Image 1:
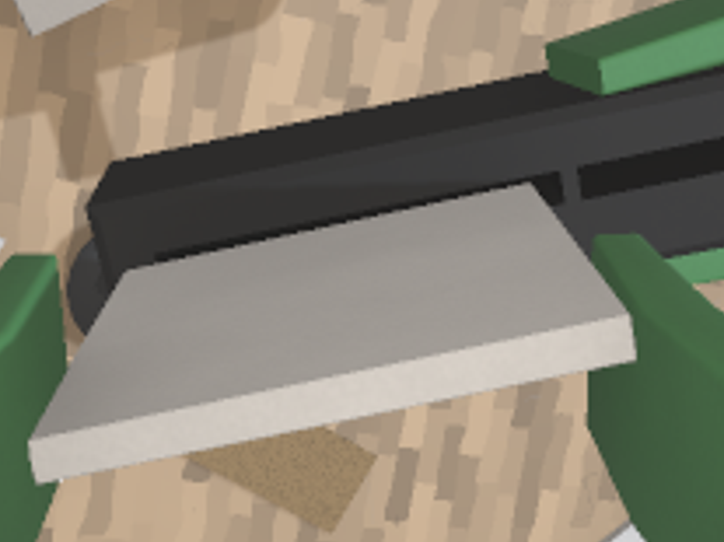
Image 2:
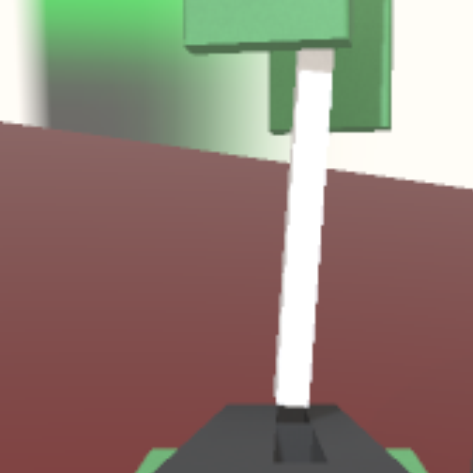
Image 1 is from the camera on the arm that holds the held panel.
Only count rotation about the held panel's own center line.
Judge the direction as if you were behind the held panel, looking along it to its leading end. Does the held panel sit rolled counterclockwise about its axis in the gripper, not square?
Yes

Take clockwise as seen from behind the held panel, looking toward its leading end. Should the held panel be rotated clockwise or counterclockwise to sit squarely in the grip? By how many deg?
Clockwise, 11°
